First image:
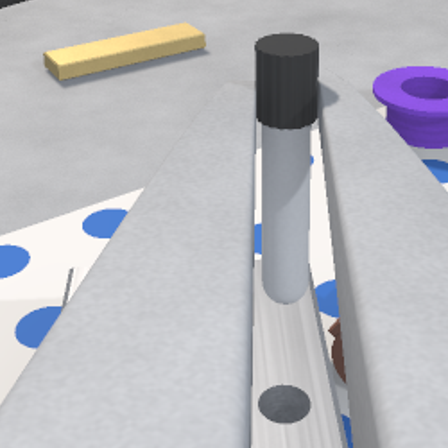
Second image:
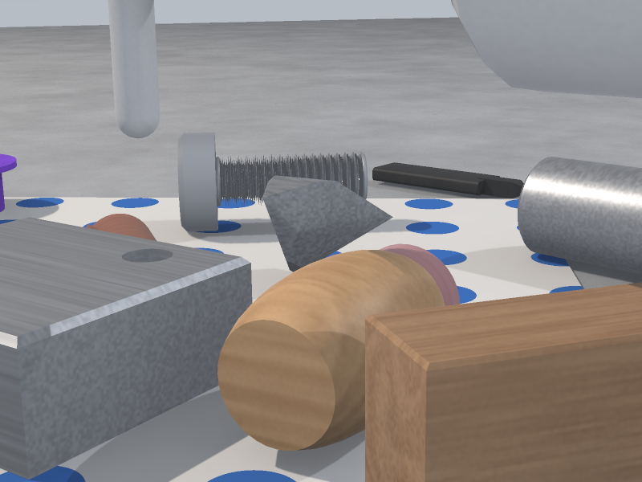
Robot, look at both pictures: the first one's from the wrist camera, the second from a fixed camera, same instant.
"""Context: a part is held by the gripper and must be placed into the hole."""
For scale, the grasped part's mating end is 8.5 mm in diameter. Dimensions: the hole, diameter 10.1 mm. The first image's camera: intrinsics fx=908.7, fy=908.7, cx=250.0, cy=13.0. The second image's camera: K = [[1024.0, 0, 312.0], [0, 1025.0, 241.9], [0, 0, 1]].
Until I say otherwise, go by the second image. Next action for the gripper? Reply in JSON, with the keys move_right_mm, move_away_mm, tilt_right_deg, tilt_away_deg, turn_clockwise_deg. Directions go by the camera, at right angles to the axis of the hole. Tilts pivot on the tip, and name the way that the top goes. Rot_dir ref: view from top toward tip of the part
{"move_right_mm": 0.4, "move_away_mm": -0.4, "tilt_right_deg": 0, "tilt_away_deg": 0, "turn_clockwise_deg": 0}
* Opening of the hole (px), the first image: (284, 403)
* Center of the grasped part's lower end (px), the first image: (285, 299)
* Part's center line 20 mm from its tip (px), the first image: (285, 203)
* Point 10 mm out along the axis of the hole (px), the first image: (284, 361)
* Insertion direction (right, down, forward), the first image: [0.01, 0.94, 0.33]
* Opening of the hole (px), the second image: (147, 255)
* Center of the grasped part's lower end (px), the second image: (138, 137)
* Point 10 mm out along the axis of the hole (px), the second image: (144, 206)
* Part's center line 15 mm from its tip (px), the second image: (134, 58)
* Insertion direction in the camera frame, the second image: [0.01, 0.97, 0.25]
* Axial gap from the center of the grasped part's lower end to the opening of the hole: 23.4 mm
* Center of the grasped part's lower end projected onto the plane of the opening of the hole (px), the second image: (145, 254)
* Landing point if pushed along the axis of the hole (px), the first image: (284, 401)
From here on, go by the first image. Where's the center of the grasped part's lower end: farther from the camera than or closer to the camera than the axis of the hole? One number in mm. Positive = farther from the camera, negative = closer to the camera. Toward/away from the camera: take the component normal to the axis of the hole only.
+0.6
